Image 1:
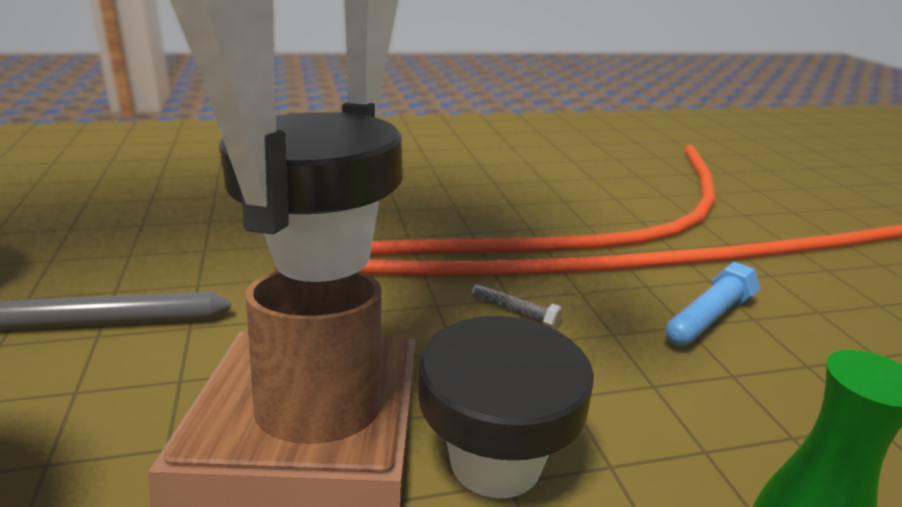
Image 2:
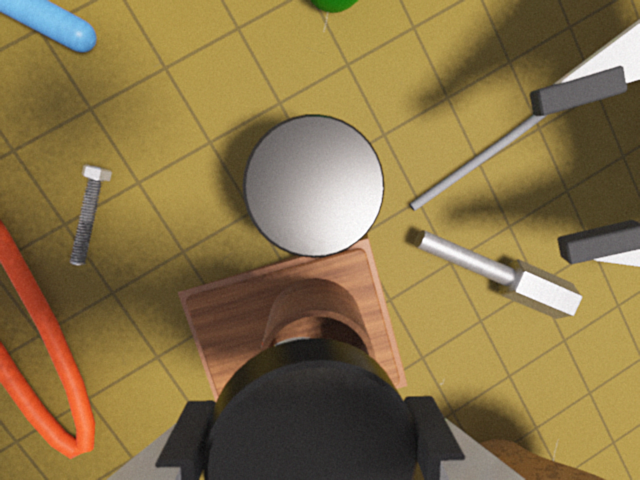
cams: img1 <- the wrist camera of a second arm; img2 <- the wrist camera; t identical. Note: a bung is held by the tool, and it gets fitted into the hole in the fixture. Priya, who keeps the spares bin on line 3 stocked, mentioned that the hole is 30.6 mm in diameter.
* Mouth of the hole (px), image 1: (314, 289)
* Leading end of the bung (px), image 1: (322, 259)
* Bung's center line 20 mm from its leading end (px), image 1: (316, 187)
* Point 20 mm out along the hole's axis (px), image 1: (312, 215)
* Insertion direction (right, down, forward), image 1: [-0.05, 0.94, 0.35]
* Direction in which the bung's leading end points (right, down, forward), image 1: [-0.01, 0.90, 0.44]
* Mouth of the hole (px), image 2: (317, 367)
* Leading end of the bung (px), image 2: (299, 379)
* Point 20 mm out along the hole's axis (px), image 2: (319, 406)
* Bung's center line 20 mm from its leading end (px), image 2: (307, 423)
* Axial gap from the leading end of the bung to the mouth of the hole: 6.6 mm
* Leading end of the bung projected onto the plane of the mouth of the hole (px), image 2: (299, 367)
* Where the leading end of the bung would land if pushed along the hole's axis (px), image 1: (323, 282)

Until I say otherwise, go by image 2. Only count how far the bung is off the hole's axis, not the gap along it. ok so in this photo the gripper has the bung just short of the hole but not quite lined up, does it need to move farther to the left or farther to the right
farther to the right

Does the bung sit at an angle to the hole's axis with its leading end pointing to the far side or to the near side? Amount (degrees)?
0 degrees

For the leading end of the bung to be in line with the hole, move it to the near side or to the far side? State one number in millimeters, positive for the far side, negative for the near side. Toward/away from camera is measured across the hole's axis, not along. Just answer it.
-0.1

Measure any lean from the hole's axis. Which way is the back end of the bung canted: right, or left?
It's canted right.

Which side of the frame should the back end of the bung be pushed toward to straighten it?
Left

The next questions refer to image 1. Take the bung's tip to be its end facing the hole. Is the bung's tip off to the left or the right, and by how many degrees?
The right, 3°

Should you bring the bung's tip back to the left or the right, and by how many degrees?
The left, 3°
